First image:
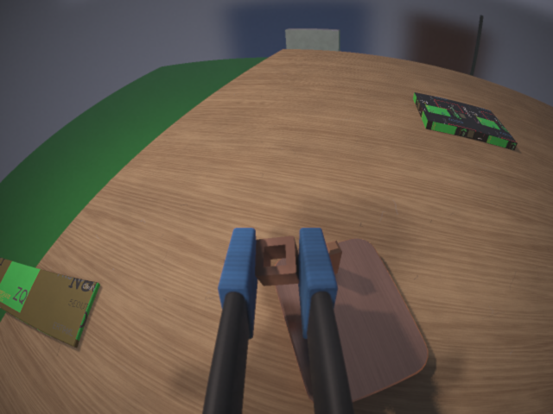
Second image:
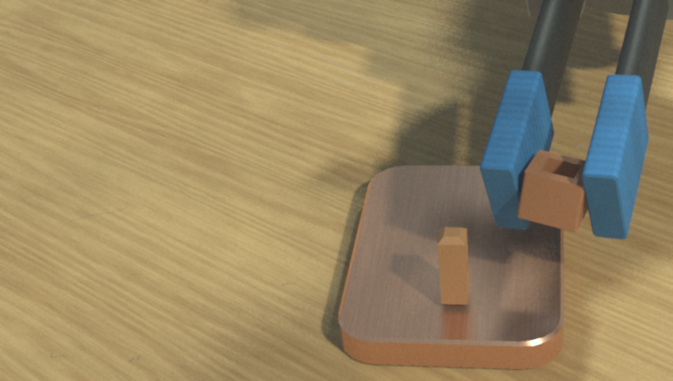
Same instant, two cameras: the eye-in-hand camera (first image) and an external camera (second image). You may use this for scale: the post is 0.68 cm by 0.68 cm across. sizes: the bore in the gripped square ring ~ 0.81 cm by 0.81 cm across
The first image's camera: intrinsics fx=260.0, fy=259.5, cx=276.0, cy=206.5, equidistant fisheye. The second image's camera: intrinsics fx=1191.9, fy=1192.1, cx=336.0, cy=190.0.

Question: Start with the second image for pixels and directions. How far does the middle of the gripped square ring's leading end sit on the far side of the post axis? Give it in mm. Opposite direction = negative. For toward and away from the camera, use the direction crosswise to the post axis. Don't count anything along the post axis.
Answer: 4.1
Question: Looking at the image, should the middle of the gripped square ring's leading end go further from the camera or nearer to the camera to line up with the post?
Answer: Nearer
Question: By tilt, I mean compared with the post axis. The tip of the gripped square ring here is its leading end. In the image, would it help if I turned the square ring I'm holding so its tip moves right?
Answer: Yes
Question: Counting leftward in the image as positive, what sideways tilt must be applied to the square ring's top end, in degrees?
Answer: 9.3°
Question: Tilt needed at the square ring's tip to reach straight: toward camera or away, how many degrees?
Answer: Away, 7.7°
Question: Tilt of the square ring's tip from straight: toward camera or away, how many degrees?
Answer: Toward, 7.7°
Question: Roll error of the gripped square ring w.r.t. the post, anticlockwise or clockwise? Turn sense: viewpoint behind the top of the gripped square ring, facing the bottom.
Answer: Clockwise
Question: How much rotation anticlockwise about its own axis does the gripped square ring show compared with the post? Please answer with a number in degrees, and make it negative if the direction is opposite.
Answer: -14.2
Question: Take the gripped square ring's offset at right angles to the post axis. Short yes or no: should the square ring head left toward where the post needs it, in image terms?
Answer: Yes
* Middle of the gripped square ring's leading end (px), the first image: [280, 267]
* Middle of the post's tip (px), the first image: [332, 245]
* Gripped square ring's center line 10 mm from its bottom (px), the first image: [275, 258]
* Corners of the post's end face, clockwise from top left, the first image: [326, 243], [335, 241], [338, 248], [330, 250]
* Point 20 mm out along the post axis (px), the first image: [337, 214]
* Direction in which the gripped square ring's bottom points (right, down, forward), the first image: [0.19, 0.56, 0.81]
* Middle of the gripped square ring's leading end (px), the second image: [553, 212]
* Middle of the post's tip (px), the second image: [452, 231]
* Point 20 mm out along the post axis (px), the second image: [448, 163]
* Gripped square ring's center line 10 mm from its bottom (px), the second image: [559, 176]
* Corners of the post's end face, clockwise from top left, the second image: [444, 227], [460, 227], [459, 236], [443, 236]
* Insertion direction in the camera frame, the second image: [0.10, 0.82, 0.56]
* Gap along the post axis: 2.1 mm
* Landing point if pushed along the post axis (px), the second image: [553, 220]
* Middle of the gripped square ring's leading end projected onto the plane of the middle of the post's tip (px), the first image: [281, 270]
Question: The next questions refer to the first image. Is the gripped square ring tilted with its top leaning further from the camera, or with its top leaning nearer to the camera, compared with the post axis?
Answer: Nearer
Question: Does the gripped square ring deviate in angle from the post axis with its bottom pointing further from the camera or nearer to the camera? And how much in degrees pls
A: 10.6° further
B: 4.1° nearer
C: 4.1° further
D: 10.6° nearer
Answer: A
